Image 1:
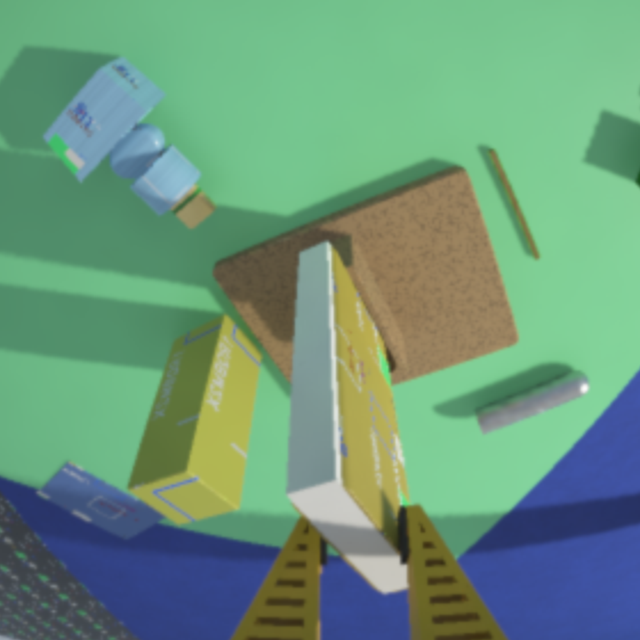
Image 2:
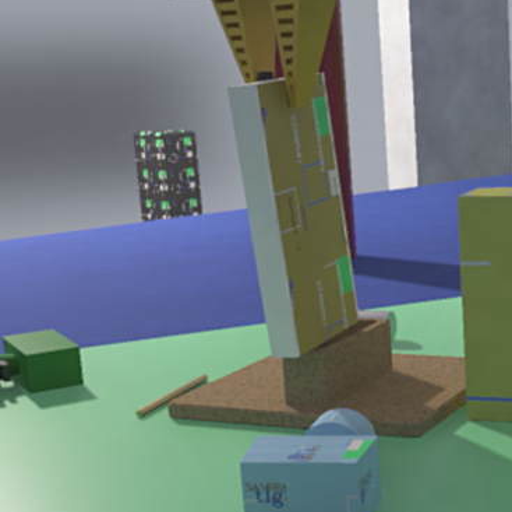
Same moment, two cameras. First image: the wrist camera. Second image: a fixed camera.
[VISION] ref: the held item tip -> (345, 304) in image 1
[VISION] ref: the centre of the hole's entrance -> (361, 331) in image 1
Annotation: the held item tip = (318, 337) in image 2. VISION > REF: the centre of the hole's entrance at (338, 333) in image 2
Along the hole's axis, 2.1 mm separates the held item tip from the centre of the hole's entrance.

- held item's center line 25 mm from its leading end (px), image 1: (348, 343)
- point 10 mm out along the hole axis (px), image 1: (361, 347)
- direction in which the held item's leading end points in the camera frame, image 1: [-0.04, -0.53, 0.84]
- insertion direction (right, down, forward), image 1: [-0.01, -0.60, 0.80]
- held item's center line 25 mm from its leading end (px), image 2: (309, 280)
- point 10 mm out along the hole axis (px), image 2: (336, 311)
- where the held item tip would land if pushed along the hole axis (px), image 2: (318, 342)
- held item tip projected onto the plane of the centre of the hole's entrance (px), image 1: (345, 301)

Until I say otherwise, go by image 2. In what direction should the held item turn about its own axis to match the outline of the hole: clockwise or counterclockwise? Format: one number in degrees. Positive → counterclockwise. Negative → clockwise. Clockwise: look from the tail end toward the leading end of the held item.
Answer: -0.3

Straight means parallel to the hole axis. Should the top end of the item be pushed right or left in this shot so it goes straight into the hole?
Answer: Right.

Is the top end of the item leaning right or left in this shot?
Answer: Left.

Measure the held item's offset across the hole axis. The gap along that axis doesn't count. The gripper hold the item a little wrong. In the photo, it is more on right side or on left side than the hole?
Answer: Left side

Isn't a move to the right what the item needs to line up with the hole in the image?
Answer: Yes

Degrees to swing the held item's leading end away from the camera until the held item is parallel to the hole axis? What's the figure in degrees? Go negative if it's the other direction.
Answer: -1.2

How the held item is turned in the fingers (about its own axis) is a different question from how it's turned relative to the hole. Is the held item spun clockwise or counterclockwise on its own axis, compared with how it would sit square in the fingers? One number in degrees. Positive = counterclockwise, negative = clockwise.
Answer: 24.9

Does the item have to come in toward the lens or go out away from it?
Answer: out

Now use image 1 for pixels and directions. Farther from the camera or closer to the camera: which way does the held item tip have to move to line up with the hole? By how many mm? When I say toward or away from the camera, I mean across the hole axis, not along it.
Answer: 16.0 mm farther

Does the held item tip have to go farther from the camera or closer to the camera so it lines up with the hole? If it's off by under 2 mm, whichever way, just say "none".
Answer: farther
